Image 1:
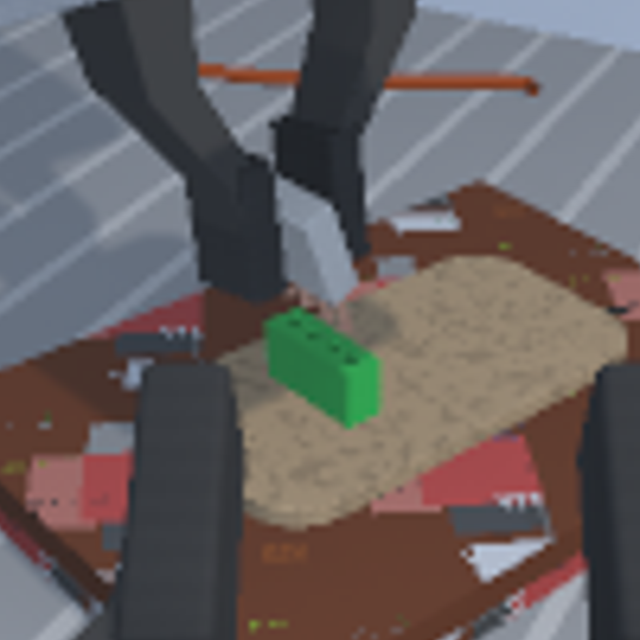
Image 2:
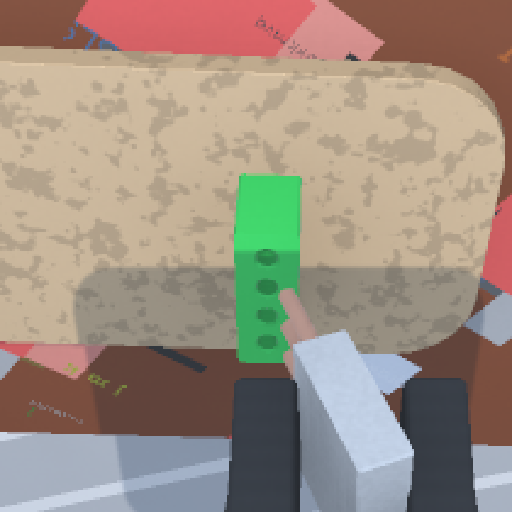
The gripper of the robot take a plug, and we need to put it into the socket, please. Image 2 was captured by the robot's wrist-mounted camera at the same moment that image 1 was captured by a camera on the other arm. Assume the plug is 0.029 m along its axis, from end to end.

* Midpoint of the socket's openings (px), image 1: (323, 340)
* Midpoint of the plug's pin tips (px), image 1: (318, 310)
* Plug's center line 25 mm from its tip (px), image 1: (278, 207)
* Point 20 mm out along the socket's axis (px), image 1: (324, 241)
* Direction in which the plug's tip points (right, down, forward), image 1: [0.21, 0.61, 0.76]
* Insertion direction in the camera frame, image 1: [-0.03, 0.82, 0.57]
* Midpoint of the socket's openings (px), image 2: (267, 303)
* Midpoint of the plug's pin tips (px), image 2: (289, 340)
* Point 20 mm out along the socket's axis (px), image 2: (260, 425)
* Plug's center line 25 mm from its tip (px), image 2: (369, 496)
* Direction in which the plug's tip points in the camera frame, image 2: [-0.37, -0.70, 0.61]
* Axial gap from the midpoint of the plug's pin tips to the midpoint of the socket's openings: 8.4 mm
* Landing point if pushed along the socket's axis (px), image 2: (291, 292)
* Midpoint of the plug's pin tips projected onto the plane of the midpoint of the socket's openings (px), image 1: (317, 351)
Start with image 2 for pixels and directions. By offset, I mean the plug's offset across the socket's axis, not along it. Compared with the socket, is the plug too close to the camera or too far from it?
Too close
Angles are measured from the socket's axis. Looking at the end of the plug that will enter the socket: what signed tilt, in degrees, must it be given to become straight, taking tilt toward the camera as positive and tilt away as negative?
3°
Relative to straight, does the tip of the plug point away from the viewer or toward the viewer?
away
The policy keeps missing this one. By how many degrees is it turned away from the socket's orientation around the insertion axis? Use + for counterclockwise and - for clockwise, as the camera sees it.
3°
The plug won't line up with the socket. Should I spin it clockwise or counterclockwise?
Spin it 3° clockwise.
